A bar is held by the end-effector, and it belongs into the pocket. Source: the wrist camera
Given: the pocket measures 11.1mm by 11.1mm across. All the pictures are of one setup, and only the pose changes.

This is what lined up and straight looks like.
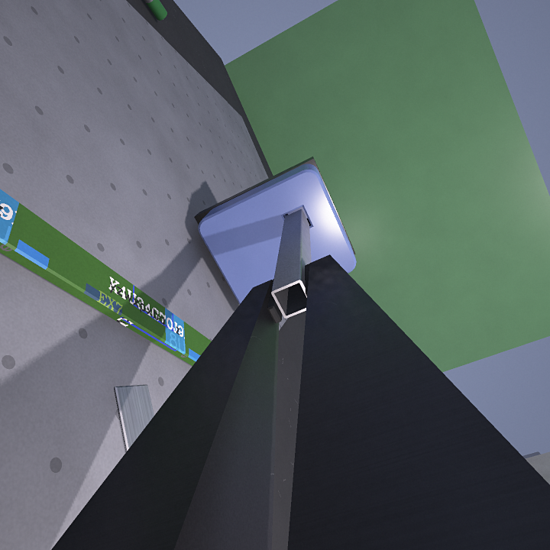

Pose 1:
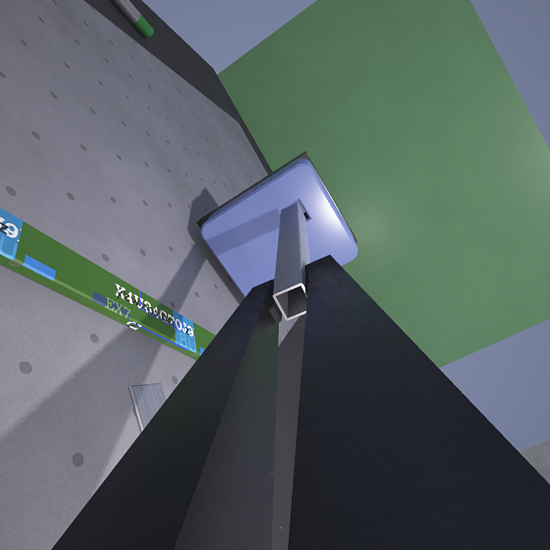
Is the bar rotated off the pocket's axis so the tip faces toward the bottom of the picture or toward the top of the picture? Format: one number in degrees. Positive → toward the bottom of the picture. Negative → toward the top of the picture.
-2.6
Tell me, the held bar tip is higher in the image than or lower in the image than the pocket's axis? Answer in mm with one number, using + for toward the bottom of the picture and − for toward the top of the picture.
-1.7
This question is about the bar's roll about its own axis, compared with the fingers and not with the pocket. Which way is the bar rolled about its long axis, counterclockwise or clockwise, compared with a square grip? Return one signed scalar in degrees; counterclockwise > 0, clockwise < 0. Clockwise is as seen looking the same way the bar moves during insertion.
0.0
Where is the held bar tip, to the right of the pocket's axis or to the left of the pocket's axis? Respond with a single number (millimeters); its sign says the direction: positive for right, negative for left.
-0.8
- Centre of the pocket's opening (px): (295, 214)
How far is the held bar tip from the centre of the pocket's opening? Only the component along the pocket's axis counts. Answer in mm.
Unclear when looking along the axis: about 0 to 14 mm. A side view would help.

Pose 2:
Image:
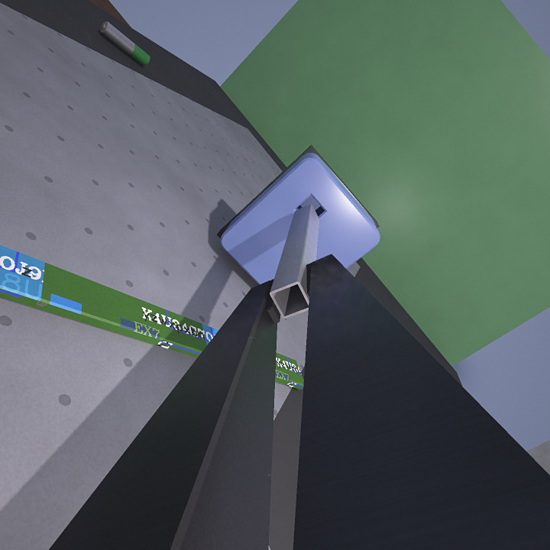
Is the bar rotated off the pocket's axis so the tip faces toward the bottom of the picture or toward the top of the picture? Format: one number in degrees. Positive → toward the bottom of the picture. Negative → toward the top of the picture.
-1.1
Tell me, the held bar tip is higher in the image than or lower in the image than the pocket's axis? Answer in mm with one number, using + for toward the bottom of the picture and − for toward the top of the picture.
1.5
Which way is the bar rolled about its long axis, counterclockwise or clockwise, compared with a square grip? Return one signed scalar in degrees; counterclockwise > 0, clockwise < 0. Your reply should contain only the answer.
0.0
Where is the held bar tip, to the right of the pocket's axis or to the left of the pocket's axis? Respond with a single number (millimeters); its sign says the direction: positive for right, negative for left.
-1.4
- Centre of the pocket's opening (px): (310, 210)
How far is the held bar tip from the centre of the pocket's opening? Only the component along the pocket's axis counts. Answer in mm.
Unclear when looking along the axis: about 0 to 14 mm. A side view would help.

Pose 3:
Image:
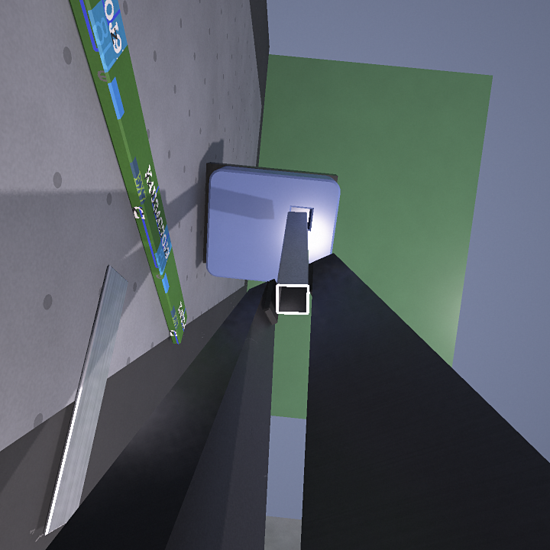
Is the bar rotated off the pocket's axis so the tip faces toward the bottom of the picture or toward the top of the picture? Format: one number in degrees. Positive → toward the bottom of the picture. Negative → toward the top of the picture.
-3.2
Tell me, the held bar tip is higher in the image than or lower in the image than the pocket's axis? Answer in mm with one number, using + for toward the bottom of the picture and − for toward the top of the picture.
-0.4
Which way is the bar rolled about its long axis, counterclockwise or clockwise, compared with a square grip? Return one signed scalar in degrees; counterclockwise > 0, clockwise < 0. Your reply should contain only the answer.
-26.1
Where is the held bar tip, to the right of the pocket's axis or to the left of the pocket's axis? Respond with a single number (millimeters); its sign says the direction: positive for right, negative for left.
-2.0
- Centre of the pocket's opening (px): (300, 218)
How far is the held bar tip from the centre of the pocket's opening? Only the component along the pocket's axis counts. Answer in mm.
Unclear when looking along the axis: about 0 to 18 mm. A side view would help.
